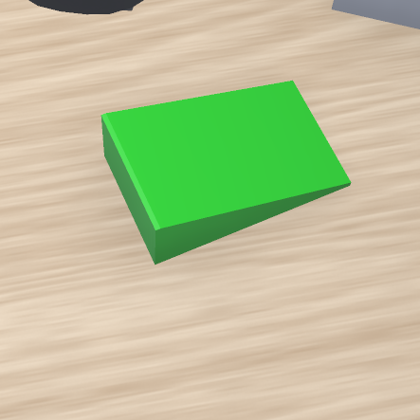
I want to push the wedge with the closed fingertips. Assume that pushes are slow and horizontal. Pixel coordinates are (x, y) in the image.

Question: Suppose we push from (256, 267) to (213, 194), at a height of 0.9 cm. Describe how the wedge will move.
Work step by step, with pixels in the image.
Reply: In the image, it goes mostly up.
The center of mass is at (200, 168).
The push's line passes through the center of mass.
Pushing up, through the center of mass, slides it with almost no turn.
Answer: It slides along with almost no turn.
